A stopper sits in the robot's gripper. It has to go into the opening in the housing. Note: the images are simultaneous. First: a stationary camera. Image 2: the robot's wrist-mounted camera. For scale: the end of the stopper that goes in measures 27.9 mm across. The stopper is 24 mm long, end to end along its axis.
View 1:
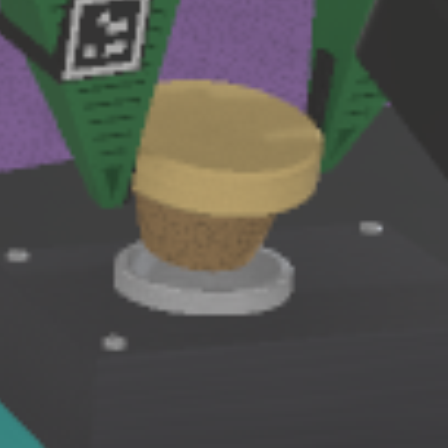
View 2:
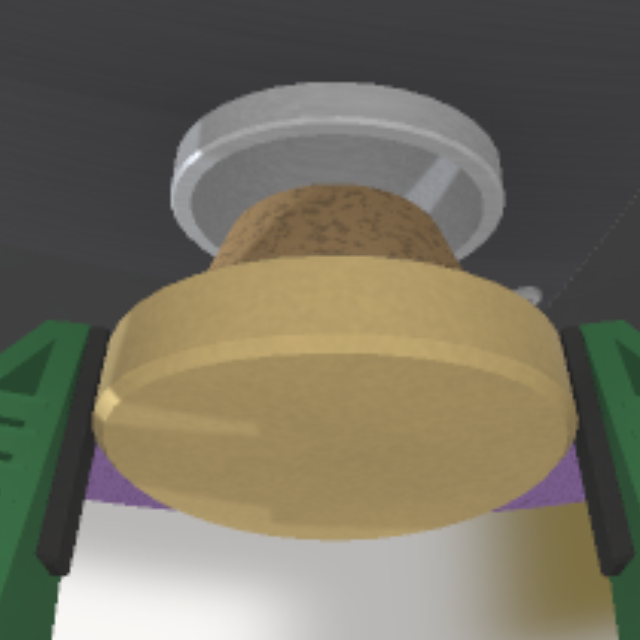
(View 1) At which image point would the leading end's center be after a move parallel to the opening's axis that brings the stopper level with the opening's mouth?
[197, 259]
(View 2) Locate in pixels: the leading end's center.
[335, 255]
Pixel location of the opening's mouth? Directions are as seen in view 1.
[203, 263]
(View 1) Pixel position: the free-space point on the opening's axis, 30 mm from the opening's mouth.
[215, 104]
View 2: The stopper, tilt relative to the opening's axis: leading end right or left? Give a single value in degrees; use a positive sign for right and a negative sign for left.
-1
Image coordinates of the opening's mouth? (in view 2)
[336, 218]
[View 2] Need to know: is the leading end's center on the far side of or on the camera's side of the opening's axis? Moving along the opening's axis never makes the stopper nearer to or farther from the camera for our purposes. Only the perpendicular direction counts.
far side
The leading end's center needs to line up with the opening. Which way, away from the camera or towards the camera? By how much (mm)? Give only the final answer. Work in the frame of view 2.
2.4 mm towards
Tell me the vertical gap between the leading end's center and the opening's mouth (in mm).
3.0
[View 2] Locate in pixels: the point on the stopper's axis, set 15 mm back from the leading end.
[335, 378]
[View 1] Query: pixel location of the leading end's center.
[198, 243]
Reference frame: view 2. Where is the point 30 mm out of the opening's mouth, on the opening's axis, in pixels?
[330, 505]
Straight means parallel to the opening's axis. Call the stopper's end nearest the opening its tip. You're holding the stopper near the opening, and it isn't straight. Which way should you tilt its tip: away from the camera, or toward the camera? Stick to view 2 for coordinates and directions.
toward
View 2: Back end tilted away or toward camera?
toward
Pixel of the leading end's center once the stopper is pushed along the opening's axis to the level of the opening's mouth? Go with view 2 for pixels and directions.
[335, 230]
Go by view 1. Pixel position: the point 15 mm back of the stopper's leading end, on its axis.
[210, 170]
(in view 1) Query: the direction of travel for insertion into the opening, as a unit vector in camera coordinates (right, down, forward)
[-0.03, 0.91, 0.42]
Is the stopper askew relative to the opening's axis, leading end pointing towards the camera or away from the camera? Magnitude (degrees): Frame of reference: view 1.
9 deg away
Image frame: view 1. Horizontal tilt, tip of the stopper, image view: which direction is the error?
Left
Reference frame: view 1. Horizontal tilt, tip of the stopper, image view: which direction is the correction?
Right
